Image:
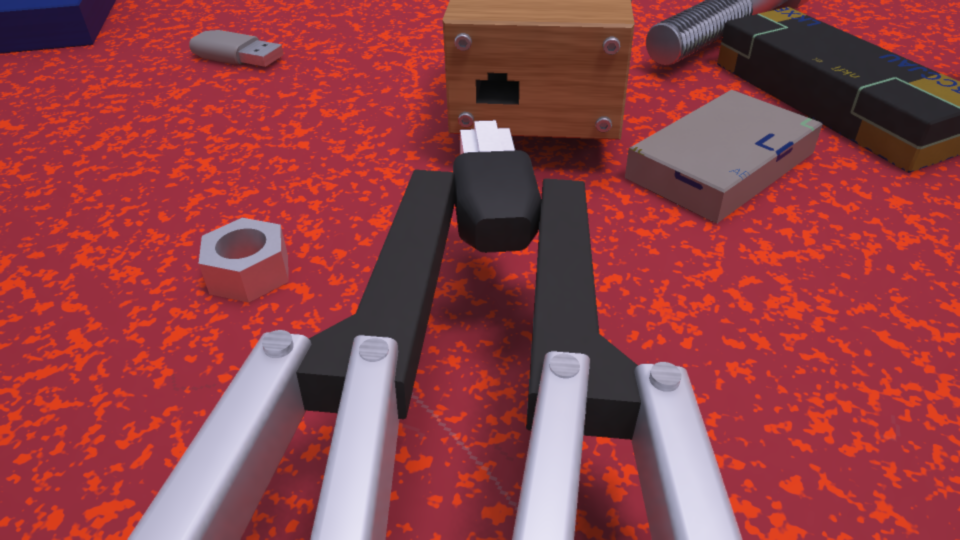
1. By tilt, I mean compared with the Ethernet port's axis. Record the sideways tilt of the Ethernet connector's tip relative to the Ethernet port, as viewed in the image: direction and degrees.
Left, 12°
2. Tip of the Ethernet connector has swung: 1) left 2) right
1
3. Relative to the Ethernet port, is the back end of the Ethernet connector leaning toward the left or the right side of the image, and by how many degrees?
Toward the right side, 12 degrees
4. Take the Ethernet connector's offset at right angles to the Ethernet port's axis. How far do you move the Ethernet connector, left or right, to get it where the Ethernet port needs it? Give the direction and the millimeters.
1 mm right
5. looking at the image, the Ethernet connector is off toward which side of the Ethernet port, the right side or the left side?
the left side
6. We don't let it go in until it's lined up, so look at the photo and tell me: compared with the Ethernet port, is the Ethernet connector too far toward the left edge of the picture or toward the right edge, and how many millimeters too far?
Toward the left edge, 1 mm
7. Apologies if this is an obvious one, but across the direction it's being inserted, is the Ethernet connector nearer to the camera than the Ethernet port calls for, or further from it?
nearer
